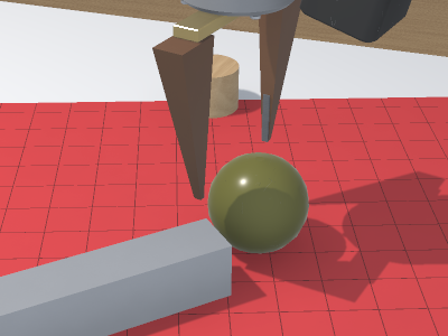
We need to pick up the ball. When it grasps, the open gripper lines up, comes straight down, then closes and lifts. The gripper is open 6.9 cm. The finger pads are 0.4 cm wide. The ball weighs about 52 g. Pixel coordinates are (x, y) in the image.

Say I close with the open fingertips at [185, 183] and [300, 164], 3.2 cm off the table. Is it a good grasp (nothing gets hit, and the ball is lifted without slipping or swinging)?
No
